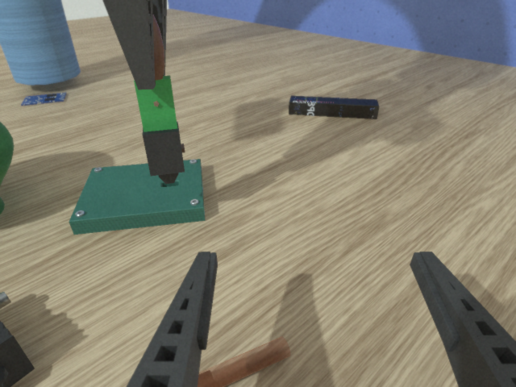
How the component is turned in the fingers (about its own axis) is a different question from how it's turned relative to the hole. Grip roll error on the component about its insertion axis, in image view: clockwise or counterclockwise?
counterclockwise

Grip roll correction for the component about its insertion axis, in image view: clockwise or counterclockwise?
clockwise

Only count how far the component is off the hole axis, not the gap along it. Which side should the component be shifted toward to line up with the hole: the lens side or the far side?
the far side
